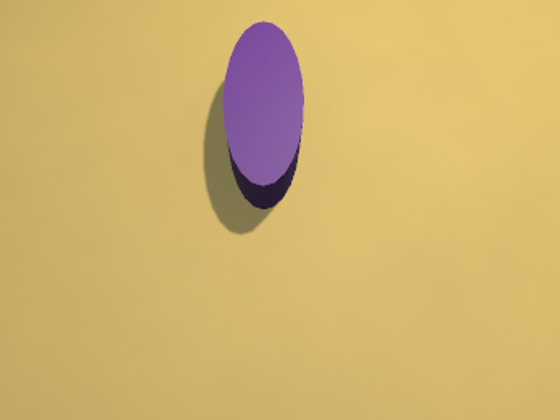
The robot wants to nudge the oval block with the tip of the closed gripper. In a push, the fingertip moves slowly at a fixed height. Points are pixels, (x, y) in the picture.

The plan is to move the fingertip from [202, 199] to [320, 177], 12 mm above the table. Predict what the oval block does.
It slides, and turns counterclockwise by about 50° (seen from above).
